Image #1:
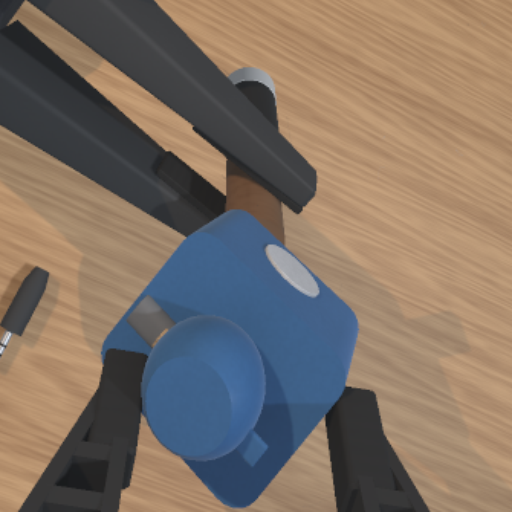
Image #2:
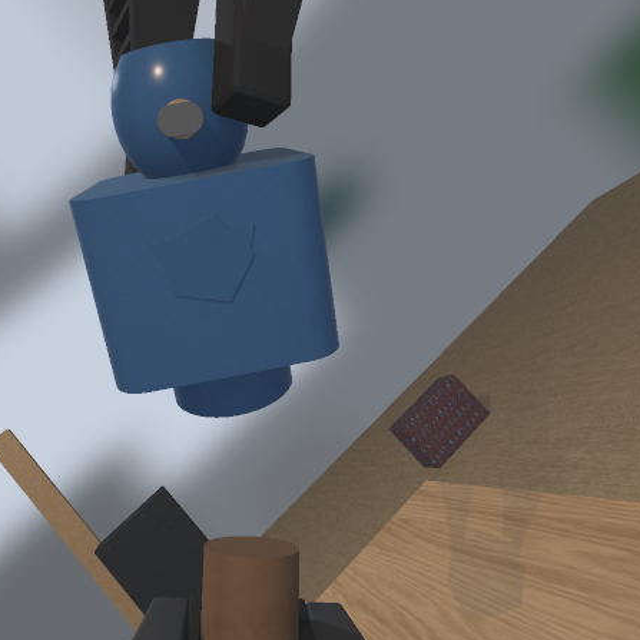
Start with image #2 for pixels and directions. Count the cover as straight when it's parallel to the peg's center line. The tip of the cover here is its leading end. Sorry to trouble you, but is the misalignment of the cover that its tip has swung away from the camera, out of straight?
Yes
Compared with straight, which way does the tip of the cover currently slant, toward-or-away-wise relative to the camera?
Away from the camera
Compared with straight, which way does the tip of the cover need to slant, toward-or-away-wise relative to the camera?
Toward the camera
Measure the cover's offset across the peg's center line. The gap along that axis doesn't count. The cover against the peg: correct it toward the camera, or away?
away
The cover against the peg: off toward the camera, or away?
toward the camera
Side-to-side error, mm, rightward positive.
-3.4 mm
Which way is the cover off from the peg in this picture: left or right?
left
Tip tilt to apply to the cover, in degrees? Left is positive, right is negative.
+11.2°
